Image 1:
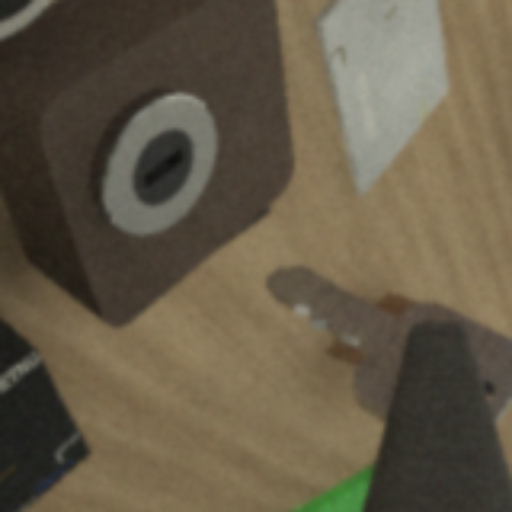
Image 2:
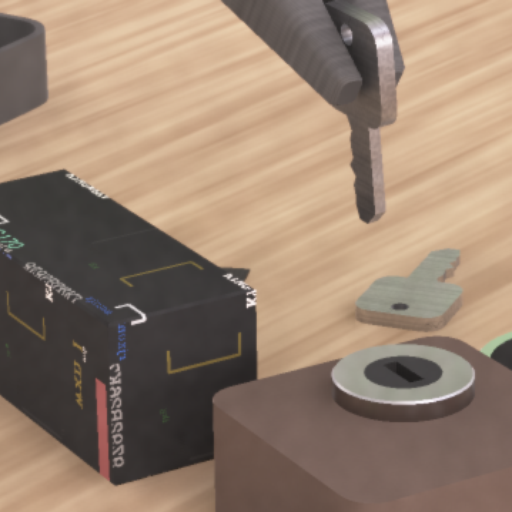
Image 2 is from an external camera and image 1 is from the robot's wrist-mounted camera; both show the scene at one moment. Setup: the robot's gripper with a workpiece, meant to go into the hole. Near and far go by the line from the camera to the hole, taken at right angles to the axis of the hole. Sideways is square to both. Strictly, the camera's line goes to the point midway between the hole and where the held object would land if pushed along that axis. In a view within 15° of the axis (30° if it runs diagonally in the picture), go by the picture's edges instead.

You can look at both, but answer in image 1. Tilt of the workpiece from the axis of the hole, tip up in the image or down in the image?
Up
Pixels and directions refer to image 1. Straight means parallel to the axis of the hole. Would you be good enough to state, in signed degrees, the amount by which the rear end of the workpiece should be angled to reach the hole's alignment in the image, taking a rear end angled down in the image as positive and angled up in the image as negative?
-2.5°
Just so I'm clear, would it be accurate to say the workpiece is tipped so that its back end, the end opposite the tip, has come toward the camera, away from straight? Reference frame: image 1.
No
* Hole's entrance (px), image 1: [164, 167]
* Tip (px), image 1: [271, 277]
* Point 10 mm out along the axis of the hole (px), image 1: [204, 190]
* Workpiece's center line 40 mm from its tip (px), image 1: [496, 405]
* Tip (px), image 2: [369, 220]
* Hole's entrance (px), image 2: [403, 372]
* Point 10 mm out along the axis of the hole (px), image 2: [403, 323]
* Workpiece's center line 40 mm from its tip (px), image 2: [353, 18]
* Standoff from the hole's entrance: 30 mm
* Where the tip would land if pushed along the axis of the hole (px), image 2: [369, 365]
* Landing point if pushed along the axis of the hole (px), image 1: [143, 201]
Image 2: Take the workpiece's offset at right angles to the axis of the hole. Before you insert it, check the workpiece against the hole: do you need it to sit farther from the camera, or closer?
Closer
